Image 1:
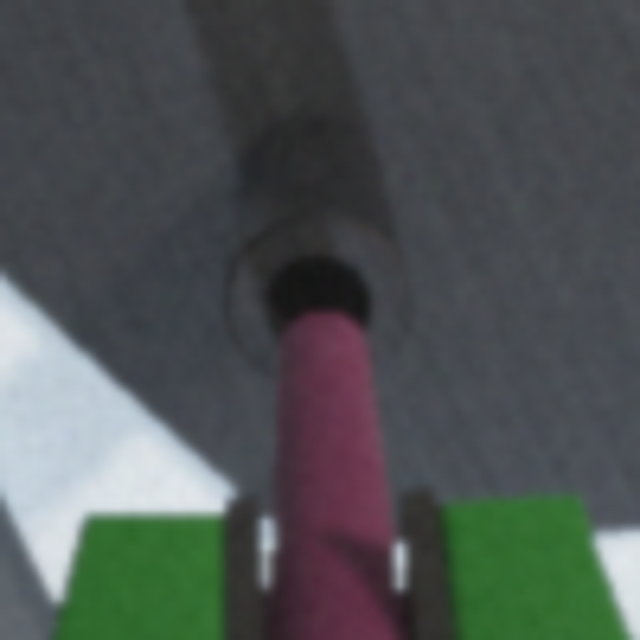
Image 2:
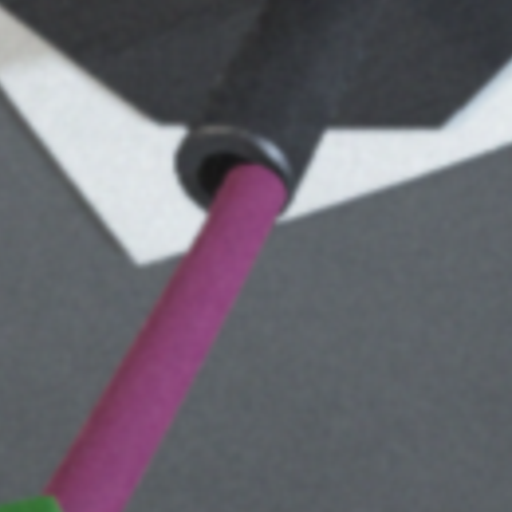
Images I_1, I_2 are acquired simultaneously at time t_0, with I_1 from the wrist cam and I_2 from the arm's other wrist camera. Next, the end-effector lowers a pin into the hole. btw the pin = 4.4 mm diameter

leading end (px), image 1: (322, 354)
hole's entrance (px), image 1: (318, 305)
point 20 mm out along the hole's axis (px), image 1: (322, 408)
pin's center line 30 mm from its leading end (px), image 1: (332, 546)
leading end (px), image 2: (256, 189)
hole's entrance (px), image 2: (231, 180)
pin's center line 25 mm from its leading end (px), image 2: (114, 446)
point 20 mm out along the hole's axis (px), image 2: (121, 372)
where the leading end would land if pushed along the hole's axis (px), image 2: (260, 180)
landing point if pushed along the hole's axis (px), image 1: (322, 349)

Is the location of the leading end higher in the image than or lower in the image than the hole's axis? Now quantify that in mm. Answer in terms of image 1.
lower, 2.3 mm

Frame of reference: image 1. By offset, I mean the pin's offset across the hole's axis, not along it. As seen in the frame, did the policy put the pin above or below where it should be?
Below

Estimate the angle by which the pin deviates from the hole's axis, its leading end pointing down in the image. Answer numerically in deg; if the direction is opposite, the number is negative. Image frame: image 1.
0
